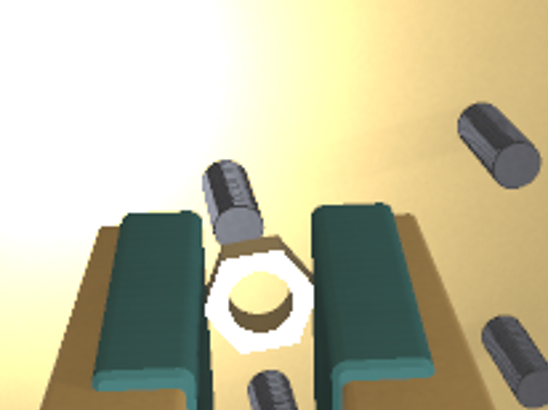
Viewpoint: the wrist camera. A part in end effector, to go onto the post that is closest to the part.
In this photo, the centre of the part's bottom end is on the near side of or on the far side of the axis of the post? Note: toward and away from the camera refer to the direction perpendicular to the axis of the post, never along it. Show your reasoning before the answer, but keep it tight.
Leading end at [258, 284], post at [238, 229]
Gap along the axis ≈ 15.7 mm
Pushed straight on, it lands at [238, 218]
Its miss has a component of 10.8 px to the near side
Scale that way ≈ 8.07 px/mm
Offset = 10.8 / 8.07 = 1.3 mm
=> near side

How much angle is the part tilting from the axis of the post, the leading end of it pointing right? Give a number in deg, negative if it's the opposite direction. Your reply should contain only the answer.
3

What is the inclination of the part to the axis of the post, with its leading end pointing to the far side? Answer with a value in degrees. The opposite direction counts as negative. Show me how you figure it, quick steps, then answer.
Leading end at [258, 284]
10 mm back along its center line: [263, 321]
If it were straight, that would be at [273, 335]
The difference has a component of 14.8 px to the near side
At about 9.43 px/mm, that's 14.8 / 9.43 = 1.6 mm
Its back end leans asin(1.6 / 10) = 9° that way, so its leading end points to the far side
=> 9

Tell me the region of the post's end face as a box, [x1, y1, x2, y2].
[213, 205, 264, 252]

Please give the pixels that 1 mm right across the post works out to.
8.9

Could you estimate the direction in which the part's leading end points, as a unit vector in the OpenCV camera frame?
[-0.06, -0.28, 0.96]
